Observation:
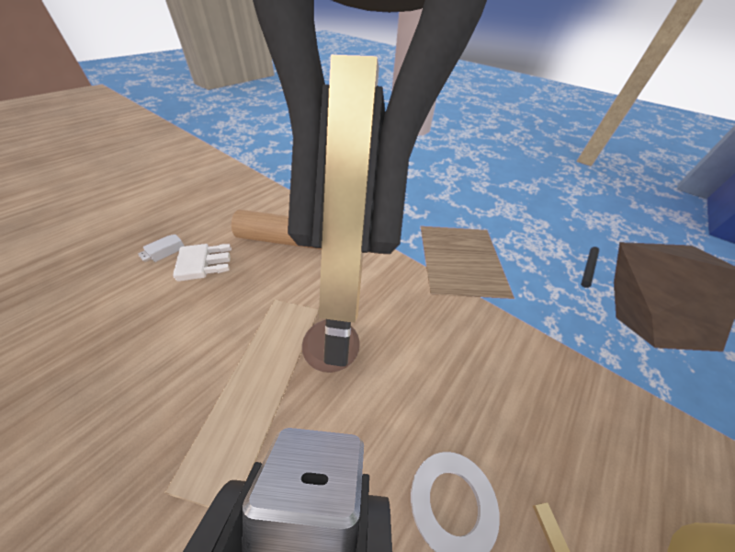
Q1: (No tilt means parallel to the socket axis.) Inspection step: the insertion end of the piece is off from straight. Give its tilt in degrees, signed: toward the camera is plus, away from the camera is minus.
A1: -4°
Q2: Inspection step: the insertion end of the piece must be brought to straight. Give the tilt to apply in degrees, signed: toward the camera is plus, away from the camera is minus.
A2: 4°
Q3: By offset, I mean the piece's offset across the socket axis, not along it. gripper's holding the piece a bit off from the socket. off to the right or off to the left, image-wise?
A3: to the right
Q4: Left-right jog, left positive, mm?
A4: 2 mm
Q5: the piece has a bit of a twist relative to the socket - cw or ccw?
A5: cw
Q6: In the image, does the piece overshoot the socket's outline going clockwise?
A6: Yes.
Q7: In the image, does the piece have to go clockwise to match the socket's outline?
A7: No.
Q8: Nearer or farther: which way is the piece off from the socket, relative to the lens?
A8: Farther
